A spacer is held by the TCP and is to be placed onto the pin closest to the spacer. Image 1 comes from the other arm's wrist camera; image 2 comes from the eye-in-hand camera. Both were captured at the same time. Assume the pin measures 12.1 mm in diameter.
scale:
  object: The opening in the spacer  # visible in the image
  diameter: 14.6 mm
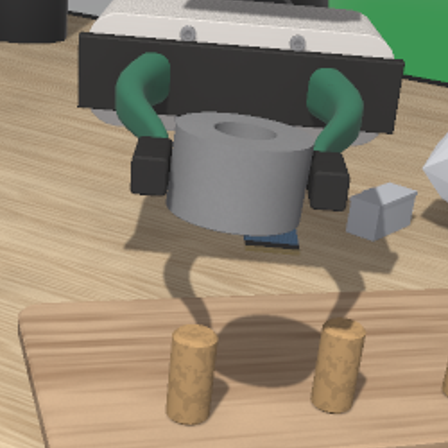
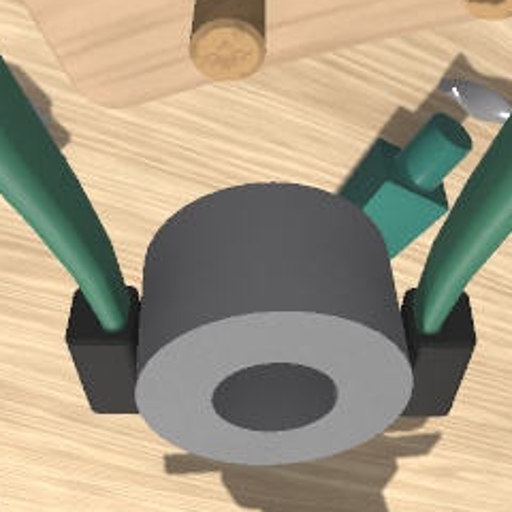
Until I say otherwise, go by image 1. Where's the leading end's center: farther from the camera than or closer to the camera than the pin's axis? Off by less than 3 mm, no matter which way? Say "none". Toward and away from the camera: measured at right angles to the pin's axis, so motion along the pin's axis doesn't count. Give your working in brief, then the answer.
Image 1: leading end at (232, 212), pin at (195, 332)
Image 2: leading end at (266, 273), pin at (227, 54)
Let g be the gap along the axis, d the offset away from image 1's camera, and s the offset to the right in image 1
s ≈ 6.0 mm
In image 1 it looks 29.2 mm out along the axis: 0.89 g + 0.45 d - 0.01 s = 29.2
In image 2 it looks 27.8 mm out along the axis: 0.54 g - 0.84 d - 0.05 s = 27.8
Solving: g = 37.6 mm, d = -9.3 mm
=> closer

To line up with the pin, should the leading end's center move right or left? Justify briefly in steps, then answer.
Leading end at (232, 212), pin at (195, 332)
Gap along the axis ≈ 37.5 mm
Pushed straight on, it lands at (217, 351)
Its miss has a component of 23.3 px right
Scale that way ≈ 3.88 px/mm
Offset = 23.3 / 3.88 = 6.0 mm
=> left

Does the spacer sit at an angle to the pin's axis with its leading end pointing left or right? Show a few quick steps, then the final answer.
Leading end at (232, 212)
10 mm back along its center line: (239, 171)
If it were straight, that would be at (237, 171)
The difference has a component of 1.8 px right
At about 4.33 px/mm, that's 1.8 / 4.33 = 0.4 mm
Its rear end leans asin(0.4 / 10) = 2° that way, so its leading end points left
=> left
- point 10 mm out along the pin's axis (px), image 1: (199, 298)
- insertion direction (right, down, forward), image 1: [-0.10, 0.89, 0.44]
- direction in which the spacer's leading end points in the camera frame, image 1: [-0.14, 0.90, 0.42]
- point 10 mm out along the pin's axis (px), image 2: (225, 90)
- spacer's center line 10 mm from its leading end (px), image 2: (270, 333)
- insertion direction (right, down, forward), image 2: [-0.01, -0.83, 0.56]
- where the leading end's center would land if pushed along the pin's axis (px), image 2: (264, 101)
